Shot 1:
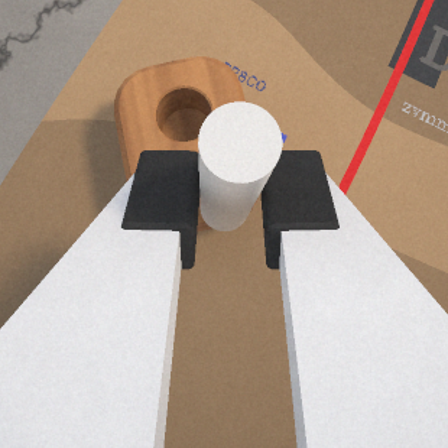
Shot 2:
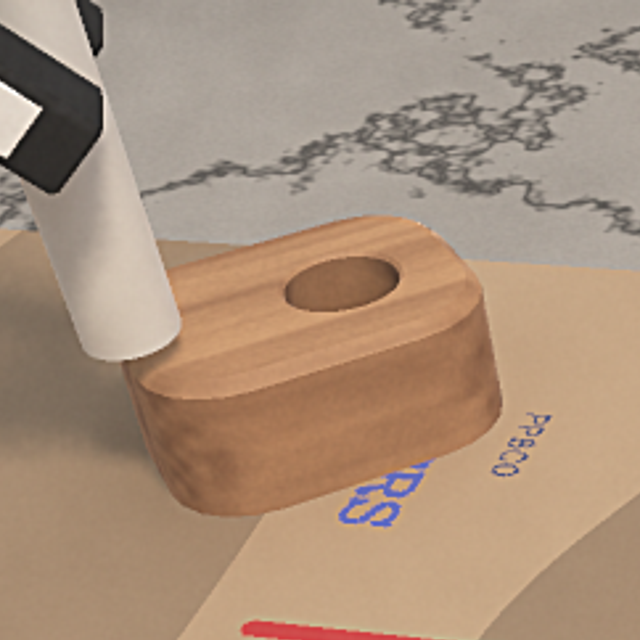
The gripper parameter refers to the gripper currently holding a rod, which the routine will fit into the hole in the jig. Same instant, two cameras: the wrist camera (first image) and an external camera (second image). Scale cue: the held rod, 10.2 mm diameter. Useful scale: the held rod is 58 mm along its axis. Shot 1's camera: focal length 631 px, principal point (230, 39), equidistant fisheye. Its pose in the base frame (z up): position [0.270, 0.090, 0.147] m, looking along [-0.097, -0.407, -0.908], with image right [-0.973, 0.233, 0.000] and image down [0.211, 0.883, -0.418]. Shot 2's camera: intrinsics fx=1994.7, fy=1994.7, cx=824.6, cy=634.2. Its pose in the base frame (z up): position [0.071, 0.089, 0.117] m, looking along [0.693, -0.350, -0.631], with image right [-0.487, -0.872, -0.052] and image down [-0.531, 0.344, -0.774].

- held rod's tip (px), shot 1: (224, 207)
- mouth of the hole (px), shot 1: (183, 113)
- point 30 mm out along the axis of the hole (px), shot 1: (172, 62)
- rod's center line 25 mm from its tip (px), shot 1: (229, 187)
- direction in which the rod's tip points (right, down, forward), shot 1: [-0.04, 0.39, 0.92]
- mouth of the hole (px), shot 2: (341, 280)
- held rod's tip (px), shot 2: (131, 332)
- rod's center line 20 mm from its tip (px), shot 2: (70, 159)
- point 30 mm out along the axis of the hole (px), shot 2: (280, 17)
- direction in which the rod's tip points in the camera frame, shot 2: [0.07, 0.74, 0.67]
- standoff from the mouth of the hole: 3.2 mm
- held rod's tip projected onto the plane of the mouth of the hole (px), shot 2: (140, 359)
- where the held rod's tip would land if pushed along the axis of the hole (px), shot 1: (224, 209)
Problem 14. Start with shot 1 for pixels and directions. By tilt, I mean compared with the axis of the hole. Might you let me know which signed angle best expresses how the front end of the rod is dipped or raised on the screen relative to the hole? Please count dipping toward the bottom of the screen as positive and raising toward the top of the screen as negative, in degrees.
-2°
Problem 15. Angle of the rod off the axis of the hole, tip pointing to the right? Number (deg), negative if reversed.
-2
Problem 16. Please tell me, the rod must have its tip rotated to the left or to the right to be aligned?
To the right.
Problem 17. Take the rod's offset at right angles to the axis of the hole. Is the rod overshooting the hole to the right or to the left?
right
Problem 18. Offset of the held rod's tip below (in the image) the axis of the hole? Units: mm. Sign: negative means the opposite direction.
21.8
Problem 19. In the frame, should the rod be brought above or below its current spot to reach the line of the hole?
Above
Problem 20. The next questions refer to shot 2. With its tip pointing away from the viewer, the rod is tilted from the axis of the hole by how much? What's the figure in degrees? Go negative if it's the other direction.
2
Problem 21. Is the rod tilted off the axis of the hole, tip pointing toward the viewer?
no
